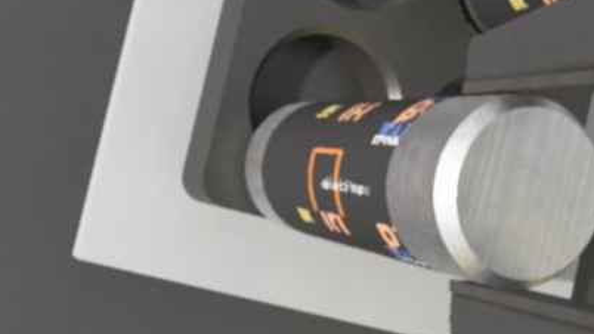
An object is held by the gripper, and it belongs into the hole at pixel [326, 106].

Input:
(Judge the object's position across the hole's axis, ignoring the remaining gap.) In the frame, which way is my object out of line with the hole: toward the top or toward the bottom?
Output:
bottom

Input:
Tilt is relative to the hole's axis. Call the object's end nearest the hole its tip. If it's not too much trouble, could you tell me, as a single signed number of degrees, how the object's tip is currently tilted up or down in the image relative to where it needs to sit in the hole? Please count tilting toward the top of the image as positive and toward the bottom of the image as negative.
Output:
+2°

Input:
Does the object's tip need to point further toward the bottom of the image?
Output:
Yes

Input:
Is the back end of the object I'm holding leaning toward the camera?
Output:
No.

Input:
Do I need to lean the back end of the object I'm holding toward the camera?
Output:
Yes.

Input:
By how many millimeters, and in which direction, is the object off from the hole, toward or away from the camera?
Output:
8 mm toward the camera
